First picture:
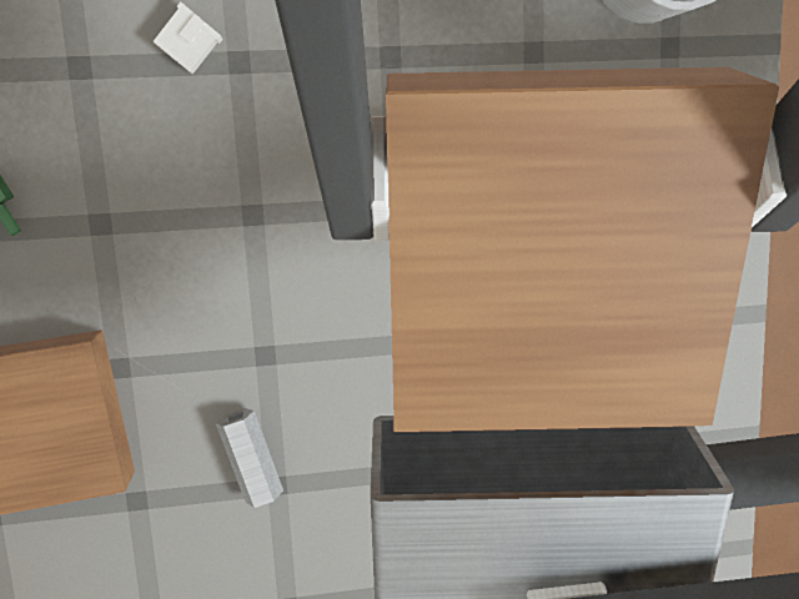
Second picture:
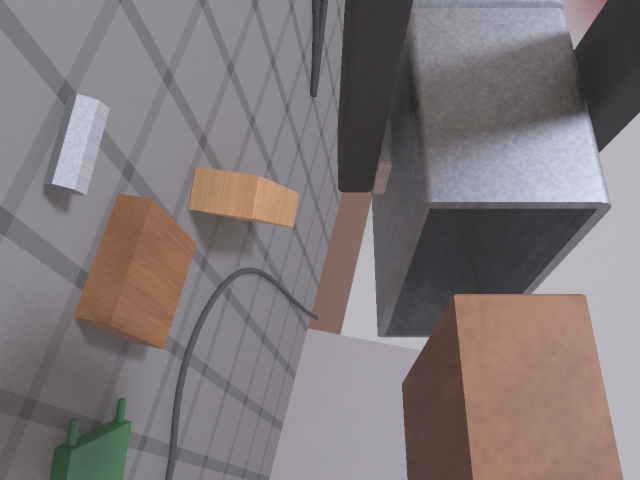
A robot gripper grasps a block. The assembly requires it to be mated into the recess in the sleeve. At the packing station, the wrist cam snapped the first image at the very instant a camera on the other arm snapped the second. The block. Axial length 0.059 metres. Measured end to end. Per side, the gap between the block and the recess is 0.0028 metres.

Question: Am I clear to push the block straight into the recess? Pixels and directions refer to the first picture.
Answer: Yes. It's lined up and straight, so slide it straight in.

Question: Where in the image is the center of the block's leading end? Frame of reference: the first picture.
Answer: (543, 402)

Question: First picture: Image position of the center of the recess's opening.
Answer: (540, 451)

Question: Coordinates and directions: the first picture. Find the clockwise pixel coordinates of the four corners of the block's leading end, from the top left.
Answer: (393, 380), (677, 375), (712, 427), (394, 433)

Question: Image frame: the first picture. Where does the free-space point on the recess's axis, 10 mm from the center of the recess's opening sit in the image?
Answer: (543, 408)

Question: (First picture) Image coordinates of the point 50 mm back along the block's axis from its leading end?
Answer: (565, 134)

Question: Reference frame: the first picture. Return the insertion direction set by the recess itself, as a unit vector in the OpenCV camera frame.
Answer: [0.02, 0.90, 0.43]

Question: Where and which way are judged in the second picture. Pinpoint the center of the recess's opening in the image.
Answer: (464, 288)

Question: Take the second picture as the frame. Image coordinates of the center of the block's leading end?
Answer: (471, 348)

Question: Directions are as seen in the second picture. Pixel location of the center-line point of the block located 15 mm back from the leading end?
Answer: (481, 437)

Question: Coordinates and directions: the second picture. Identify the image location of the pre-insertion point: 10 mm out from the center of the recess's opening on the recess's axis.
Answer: (470, 341)

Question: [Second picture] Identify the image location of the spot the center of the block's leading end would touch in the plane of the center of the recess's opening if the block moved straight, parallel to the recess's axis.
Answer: (464, 288)

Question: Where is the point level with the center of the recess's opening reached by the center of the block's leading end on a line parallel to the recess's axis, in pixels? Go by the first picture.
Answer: (540, 451)
